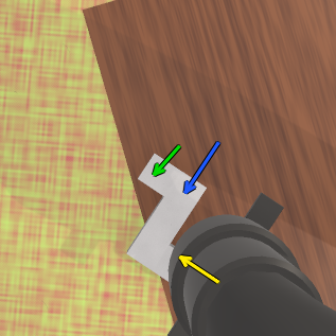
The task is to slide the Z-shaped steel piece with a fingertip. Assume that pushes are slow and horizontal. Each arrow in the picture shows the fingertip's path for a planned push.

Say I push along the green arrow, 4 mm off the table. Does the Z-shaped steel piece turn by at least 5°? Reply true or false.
true
